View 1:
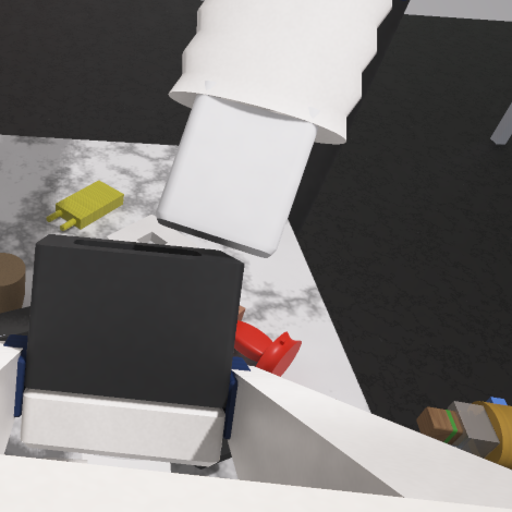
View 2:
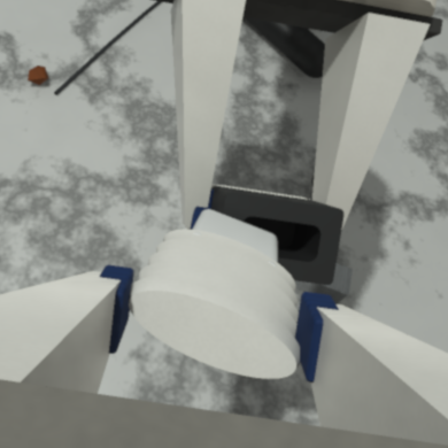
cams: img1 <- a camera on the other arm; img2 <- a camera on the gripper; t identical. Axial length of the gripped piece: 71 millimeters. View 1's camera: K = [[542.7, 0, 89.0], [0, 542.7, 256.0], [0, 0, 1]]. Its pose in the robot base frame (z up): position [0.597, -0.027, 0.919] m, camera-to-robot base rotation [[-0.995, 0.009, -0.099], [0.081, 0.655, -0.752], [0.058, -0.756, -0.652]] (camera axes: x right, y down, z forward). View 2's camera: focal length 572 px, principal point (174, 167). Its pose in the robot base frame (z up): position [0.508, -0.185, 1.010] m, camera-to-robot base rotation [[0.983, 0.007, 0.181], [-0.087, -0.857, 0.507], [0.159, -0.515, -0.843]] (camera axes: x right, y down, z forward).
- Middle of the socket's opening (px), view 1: (136, 247)
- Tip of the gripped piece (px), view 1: (212, 238)
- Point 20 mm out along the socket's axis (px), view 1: (146, 151)
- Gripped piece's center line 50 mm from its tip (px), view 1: (288, 17)
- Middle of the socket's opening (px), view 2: (280, 239)
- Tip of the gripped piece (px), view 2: (235, 236)
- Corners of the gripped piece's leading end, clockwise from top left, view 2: (205, 207), (277, 235), (265, 265), (194, 237)
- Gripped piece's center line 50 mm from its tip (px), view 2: (220, 294)
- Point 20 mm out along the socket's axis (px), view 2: (299, 250)
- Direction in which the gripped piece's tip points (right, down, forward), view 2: [0.17, -0.15, 0.97]
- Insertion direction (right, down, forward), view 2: [-0.09, -0.04, 0.99]
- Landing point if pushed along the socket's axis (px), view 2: (233, 234)
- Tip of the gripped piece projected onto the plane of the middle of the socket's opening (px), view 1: (210, 254)

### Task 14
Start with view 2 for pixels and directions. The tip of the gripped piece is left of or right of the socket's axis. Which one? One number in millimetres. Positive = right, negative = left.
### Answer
-16

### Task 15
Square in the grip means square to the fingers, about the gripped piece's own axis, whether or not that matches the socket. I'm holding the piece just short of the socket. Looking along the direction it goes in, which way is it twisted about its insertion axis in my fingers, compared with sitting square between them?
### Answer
Clockwise

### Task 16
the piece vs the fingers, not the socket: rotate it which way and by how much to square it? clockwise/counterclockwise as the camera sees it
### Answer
counterclockwise, 12.8°

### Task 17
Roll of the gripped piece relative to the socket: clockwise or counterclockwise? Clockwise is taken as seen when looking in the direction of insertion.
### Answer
Clockwise

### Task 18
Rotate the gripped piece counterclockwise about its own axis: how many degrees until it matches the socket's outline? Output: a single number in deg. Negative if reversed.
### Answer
11.0

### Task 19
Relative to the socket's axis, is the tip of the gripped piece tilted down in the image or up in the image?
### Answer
Up

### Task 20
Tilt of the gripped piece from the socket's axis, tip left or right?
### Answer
Right

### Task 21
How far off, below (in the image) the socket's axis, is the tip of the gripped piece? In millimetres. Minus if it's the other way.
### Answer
-2

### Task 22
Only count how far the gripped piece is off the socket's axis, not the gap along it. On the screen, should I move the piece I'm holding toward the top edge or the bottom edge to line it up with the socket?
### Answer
bottom
